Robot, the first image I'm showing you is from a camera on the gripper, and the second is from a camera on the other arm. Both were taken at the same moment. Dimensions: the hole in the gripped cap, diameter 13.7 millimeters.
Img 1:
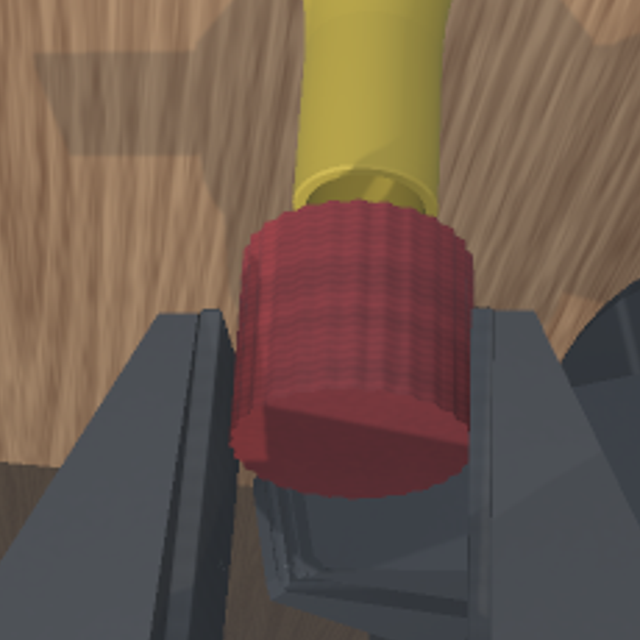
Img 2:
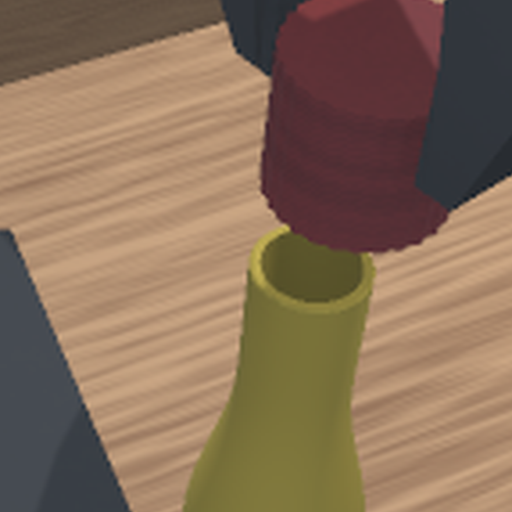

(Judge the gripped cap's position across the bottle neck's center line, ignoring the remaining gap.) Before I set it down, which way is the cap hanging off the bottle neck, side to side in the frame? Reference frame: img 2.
Right

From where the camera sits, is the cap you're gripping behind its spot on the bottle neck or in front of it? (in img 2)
Behind
